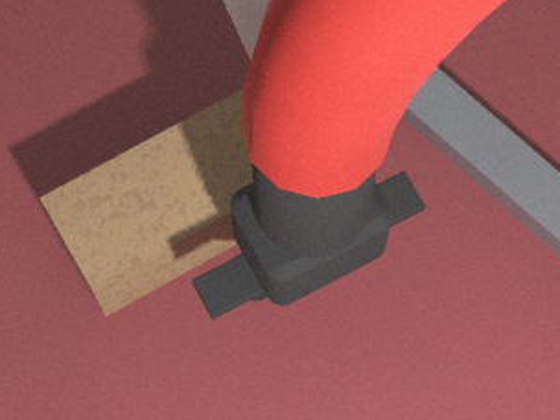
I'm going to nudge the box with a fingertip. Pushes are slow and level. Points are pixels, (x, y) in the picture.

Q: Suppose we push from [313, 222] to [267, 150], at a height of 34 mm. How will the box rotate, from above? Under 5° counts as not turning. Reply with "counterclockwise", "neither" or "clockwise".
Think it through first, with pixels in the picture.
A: In the picture, it goes mostly up.
The center of mass is at [172, 204]. Projected to the push's height, it's at [170, 195].
The push's line passes right of the center of mass.
Pushing up, right of the center of mass, turns it counterclockwise.
Answer: counterclockwise
